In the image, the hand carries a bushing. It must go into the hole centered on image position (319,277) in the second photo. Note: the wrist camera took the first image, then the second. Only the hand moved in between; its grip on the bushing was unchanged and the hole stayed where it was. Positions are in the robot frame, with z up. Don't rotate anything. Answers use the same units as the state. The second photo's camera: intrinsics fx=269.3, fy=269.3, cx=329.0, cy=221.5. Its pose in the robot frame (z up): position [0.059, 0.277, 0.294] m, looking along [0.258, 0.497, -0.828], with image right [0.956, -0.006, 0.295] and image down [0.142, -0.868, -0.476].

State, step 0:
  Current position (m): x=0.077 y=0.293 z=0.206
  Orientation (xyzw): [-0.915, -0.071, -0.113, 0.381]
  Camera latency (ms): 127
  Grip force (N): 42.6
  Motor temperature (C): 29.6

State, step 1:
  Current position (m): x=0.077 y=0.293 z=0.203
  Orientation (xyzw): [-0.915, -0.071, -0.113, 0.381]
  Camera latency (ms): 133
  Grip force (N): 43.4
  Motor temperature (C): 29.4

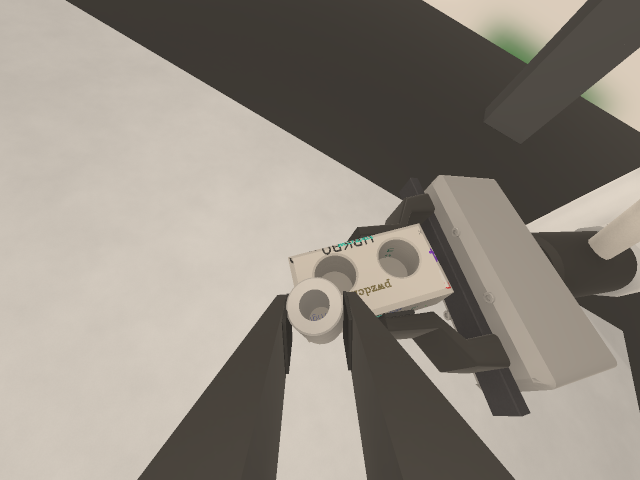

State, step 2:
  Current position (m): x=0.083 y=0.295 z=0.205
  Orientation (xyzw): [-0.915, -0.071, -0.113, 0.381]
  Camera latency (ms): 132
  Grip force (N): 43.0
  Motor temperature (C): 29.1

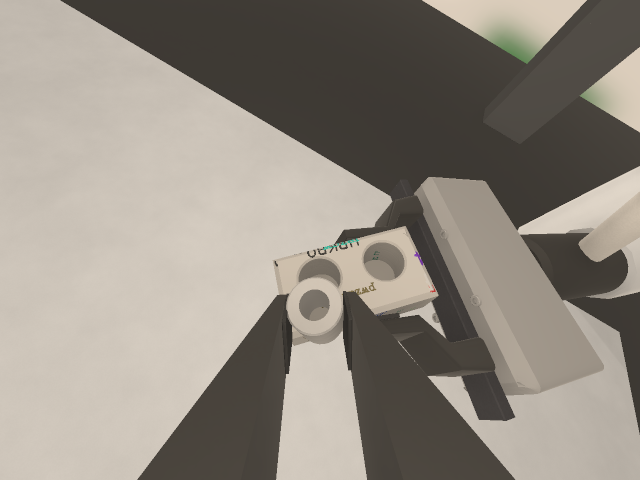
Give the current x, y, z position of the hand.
x=0.083 y=0.295 z=0.205

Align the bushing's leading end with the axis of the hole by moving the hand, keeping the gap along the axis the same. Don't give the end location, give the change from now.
x=-0.001 y=0.016 z=0.000

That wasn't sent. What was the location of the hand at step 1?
x=0.077 y=0.293 z=0.203
